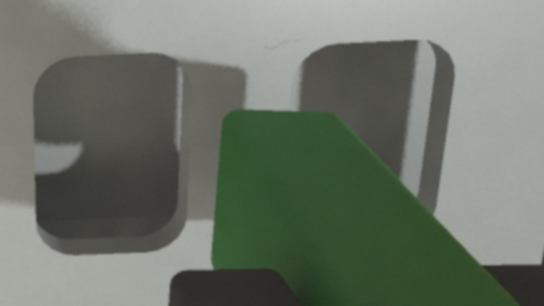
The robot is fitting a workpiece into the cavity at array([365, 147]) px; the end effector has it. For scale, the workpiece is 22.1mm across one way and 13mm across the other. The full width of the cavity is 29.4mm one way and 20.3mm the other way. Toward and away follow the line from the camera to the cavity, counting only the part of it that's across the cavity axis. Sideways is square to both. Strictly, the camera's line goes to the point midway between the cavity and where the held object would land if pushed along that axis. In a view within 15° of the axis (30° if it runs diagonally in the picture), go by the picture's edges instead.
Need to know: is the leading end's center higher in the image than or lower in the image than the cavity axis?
Lower
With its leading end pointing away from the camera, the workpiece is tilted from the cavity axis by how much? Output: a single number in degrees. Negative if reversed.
5
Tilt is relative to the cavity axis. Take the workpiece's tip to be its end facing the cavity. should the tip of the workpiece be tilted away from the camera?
no
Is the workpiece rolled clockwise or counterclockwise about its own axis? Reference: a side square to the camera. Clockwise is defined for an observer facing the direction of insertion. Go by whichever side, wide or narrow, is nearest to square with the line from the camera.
Clockwise
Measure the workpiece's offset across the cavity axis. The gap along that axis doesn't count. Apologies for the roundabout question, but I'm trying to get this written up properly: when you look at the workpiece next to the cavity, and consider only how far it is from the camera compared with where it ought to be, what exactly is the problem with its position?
It's too close to the camera
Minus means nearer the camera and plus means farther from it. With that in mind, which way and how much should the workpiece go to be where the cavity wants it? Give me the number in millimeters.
+10.9 mm
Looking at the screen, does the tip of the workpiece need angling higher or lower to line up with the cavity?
Lower
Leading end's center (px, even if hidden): (271, 191)
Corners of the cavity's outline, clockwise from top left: (294, 45), (460, 37), (431, 241), (278, 247)
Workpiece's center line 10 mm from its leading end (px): (306, 248)
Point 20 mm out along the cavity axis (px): (491, 251)
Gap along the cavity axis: 8.4 mm
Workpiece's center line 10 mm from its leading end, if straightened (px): (319, 248)
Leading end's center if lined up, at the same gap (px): (410, 184)
